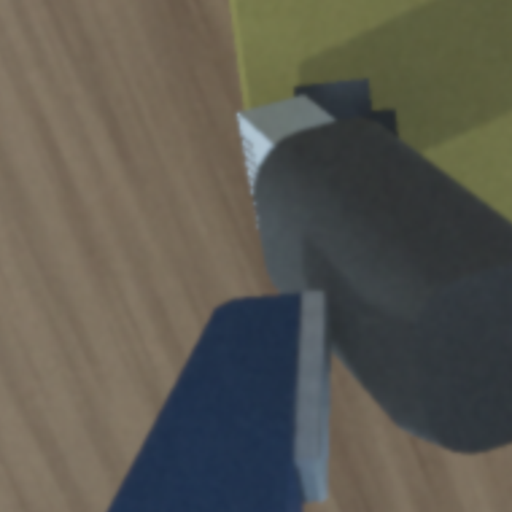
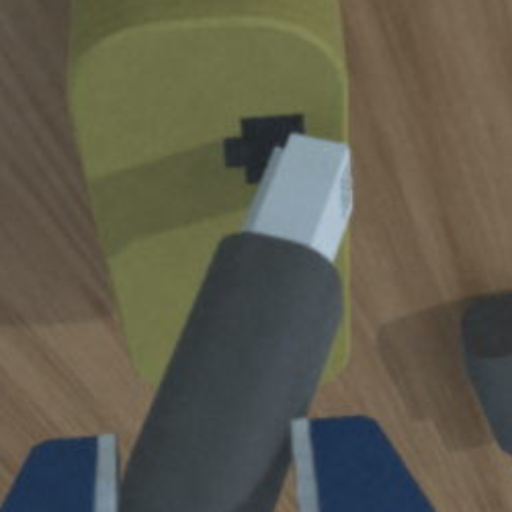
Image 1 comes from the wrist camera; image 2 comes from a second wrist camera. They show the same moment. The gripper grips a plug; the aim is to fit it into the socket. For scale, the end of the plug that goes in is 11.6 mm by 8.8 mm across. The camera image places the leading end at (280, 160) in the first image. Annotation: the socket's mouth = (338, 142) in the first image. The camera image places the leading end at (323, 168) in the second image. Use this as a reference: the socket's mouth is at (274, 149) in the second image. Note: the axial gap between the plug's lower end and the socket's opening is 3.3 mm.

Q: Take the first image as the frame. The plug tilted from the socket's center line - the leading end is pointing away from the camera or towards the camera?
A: away
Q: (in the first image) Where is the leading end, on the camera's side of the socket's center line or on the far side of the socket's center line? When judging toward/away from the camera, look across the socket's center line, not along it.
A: far side
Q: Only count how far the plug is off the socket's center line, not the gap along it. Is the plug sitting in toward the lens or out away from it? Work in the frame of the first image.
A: out
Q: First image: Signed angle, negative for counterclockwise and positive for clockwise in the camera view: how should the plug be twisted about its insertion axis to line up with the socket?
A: 2°
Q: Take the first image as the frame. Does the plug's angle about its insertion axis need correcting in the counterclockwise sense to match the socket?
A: No.
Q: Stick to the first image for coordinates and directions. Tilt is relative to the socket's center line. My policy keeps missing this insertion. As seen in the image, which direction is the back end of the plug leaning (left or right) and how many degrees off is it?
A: Right, 20 degrees
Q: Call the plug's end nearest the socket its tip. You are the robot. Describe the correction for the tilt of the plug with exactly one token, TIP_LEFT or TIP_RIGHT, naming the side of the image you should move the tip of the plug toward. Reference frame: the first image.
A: TIP_RIGHT
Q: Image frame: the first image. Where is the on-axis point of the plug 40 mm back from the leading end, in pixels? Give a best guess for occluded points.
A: (443, 312)
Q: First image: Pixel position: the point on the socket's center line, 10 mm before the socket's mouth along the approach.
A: (335, 182)
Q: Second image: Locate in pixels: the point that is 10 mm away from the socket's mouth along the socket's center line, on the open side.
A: (278, 219)
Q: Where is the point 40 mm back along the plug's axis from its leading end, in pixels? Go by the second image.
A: (204, 479)
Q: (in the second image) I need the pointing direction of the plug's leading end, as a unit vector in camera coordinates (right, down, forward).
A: [0.36, -0.78, 0.52]
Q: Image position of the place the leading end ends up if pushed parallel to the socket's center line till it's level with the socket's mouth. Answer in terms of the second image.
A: (321, 146)
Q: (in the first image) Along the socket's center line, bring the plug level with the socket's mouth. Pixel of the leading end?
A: (282, 147)
